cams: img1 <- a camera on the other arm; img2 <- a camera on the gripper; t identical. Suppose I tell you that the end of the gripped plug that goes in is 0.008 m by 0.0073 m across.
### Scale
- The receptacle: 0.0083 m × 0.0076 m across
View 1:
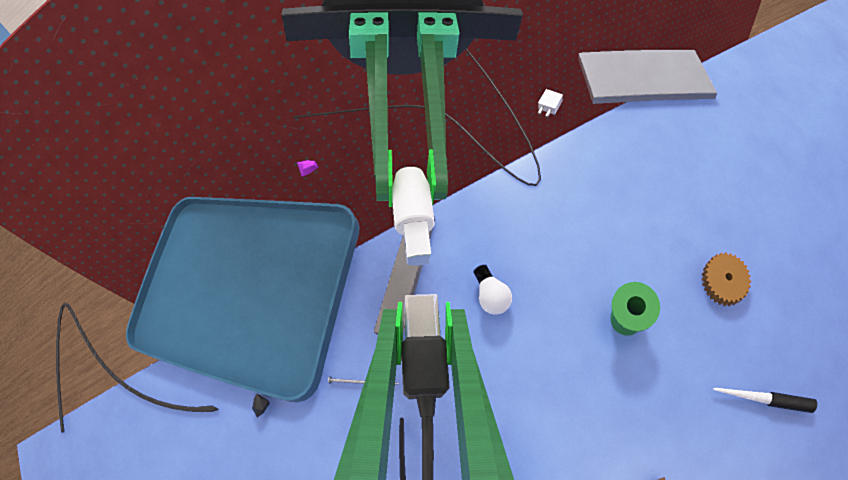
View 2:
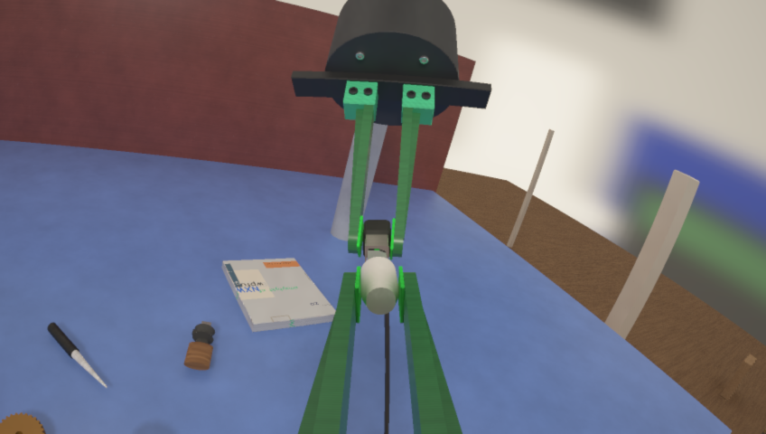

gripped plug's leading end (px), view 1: (418, 260)
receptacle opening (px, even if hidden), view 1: (420, 300)
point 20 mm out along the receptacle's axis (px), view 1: (416, 243)
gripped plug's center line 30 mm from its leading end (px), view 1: (409, 181)
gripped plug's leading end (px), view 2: (376, 259)
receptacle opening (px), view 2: (376, 257)
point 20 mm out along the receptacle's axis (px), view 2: (376, 279)
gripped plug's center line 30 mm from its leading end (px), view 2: (380, 297)
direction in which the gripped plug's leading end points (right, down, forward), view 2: [-0.06, -0.32, 0.94]
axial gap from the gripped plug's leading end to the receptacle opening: 11.7 mm
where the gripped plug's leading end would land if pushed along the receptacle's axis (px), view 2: (376, 247)
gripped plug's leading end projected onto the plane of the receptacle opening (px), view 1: (420, 295)
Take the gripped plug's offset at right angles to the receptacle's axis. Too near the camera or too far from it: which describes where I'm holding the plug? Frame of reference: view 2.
Too near the camera.
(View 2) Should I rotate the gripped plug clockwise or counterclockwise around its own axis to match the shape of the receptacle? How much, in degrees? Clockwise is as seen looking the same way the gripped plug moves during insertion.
0°
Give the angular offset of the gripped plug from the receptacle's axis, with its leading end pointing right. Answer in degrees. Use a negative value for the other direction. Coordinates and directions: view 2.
-3
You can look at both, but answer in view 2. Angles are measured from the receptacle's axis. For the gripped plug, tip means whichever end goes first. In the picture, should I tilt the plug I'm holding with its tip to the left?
No
